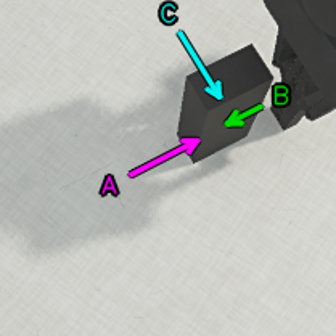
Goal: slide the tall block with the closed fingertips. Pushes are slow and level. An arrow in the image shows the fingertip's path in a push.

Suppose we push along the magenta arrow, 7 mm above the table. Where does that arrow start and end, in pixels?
From (130, 174) to (197, 140)

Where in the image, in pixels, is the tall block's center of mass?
(219, 109)

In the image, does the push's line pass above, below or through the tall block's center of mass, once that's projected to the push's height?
Through it

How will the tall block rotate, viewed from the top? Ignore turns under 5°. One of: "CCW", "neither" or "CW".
neither
